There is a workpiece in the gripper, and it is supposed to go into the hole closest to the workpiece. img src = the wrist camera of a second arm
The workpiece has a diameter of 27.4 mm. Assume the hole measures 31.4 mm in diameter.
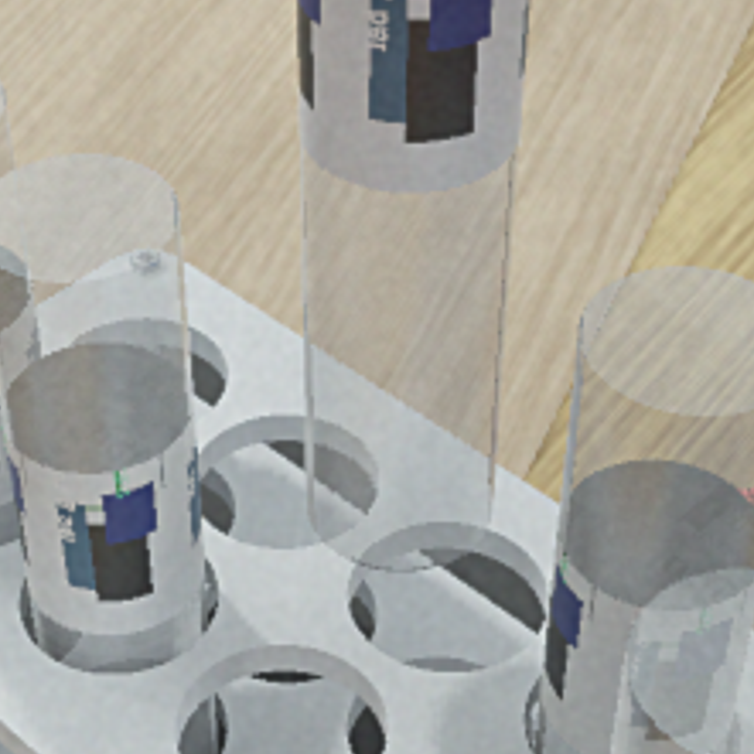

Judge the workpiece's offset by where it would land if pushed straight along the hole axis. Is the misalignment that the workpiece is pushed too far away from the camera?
No
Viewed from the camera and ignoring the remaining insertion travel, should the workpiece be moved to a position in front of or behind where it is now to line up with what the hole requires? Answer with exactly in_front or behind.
behind
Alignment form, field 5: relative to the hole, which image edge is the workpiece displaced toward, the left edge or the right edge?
Left edge
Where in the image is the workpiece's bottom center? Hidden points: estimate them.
[399, 507]
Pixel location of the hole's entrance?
[447, 594]
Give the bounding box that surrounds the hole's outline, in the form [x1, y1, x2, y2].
[347, 522, 549, 672]
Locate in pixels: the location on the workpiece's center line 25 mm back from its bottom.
[402, 382]
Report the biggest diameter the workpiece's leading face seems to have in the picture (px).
167
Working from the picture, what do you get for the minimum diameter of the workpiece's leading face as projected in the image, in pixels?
119
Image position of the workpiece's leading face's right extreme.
[483, 511]
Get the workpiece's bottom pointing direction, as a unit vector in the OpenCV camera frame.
[0.03, 0.72, 0.70]
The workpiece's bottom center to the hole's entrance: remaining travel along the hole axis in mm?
22.0 mm
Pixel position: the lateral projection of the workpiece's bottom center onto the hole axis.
[452, 495]
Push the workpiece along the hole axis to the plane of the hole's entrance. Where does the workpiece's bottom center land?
[396, 606]
